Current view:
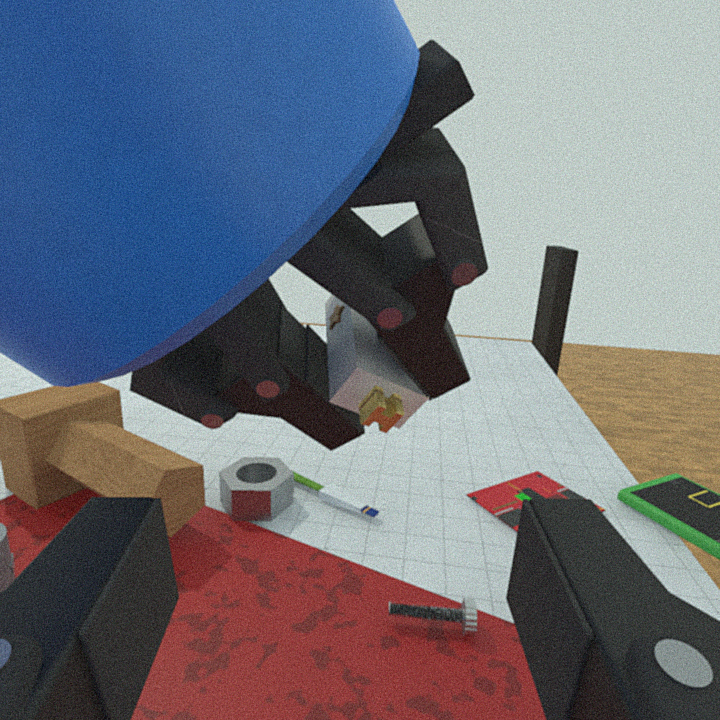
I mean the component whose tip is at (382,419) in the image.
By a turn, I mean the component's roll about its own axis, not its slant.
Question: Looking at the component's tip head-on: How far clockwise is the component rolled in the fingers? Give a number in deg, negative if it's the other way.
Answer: -23

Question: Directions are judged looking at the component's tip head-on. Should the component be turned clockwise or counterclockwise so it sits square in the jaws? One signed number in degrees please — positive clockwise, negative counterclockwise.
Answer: 23

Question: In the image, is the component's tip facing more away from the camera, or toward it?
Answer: Toward

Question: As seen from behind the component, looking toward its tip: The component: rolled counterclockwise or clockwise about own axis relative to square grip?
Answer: Clockwise
